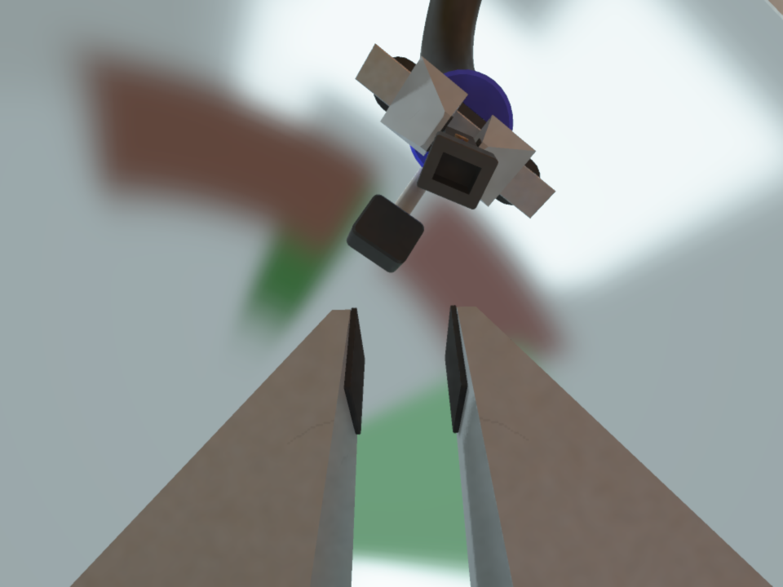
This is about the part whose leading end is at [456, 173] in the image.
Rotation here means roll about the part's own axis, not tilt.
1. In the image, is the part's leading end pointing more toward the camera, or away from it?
Toward
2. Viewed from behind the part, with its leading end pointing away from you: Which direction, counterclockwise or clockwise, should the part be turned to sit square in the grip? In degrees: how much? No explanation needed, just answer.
Counterclockwise, 14 degrees
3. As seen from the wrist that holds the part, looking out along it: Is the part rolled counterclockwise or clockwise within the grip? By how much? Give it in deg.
Clockwise, 14 degrees
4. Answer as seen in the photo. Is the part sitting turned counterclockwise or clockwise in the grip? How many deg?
Counterclockwise, 14 degrees
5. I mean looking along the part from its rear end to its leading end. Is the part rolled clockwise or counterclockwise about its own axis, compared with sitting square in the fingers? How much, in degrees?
Clockwise, 14 degrees
